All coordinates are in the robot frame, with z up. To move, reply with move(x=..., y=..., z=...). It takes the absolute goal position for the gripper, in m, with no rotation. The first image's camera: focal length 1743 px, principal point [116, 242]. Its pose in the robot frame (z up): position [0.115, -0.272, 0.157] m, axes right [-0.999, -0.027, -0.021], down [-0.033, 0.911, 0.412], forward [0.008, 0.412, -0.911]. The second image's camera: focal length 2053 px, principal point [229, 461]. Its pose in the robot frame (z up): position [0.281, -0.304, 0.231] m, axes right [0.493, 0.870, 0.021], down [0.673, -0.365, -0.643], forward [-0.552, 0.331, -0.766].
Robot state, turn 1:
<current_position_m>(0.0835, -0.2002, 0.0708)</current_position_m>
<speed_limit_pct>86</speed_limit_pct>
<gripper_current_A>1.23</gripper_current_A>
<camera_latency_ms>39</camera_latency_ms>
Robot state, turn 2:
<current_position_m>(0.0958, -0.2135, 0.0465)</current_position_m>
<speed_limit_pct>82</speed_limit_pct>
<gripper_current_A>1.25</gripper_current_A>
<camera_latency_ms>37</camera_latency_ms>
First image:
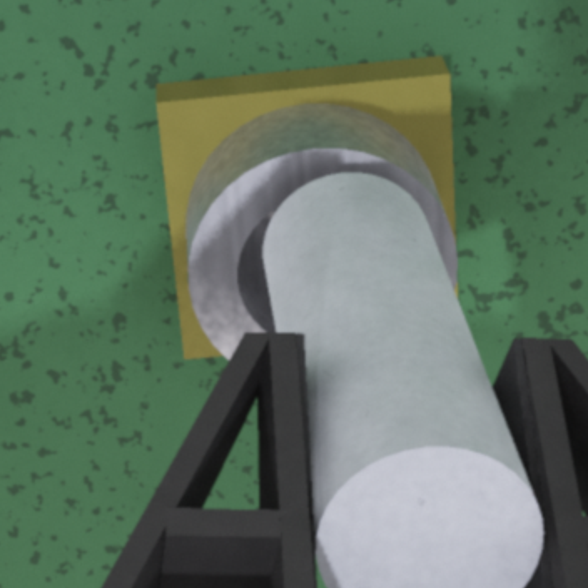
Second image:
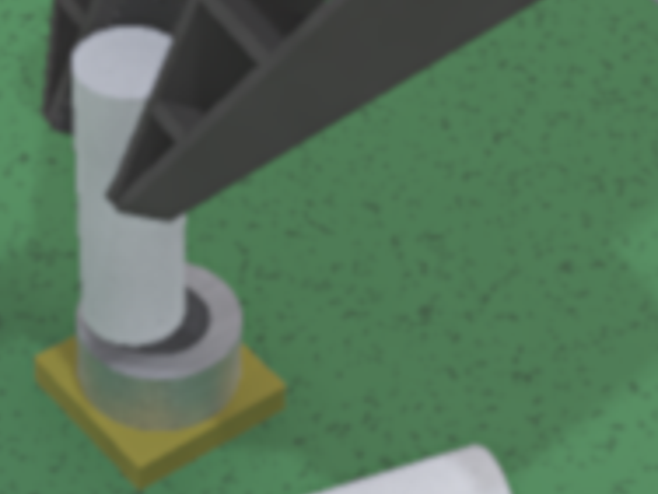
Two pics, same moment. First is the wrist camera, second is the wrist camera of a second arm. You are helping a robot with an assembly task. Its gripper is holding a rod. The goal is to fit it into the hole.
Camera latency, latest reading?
37 ms
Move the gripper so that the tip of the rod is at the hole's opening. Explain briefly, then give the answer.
Now at (0.0958, -0.2135, 0.0465)
Move by (0.0017, 0.0033, -0.0020)
x: 0.0958 + 0.0017 = 0.0975
y: -0.2135 + 0.0033 = -0.2102
z: 0.0465 - 0.0020 = 0.0445
So: move(x=0.0975, y=-0.2102, z=0.0445)
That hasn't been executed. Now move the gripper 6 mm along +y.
move(x=0.0958, y=-0.2075, z=0.0465)
